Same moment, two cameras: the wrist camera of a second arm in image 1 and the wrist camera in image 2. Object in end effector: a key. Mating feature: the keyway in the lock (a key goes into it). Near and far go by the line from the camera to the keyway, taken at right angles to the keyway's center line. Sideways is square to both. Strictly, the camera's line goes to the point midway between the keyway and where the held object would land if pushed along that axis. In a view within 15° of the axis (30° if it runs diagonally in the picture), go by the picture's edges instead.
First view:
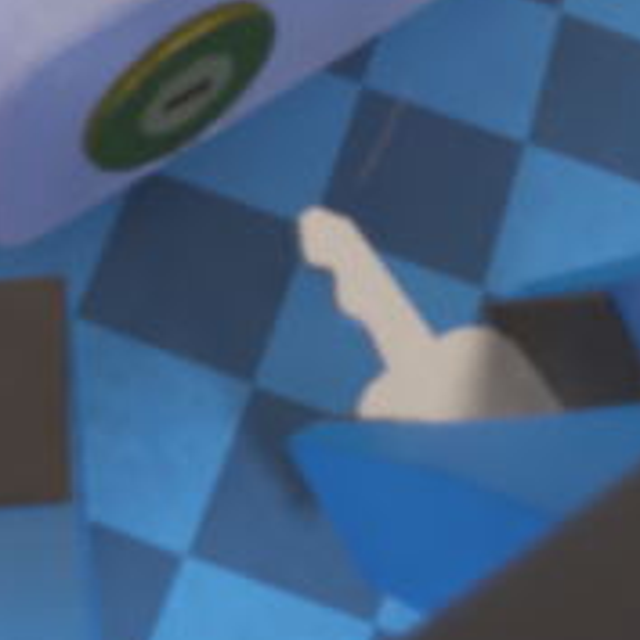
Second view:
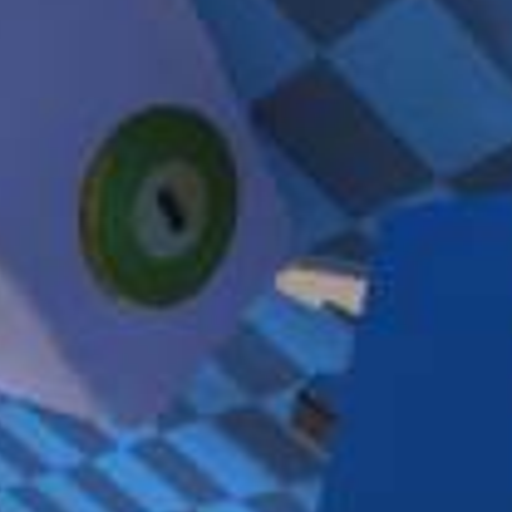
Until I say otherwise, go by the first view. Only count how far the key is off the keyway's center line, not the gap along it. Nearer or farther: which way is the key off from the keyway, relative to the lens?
Nearer
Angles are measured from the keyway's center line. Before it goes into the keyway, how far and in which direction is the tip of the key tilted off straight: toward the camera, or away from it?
4° toward the camera
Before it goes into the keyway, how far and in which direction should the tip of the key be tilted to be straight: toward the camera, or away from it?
4° away from the camera
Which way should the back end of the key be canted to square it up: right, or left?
It should be canted right.
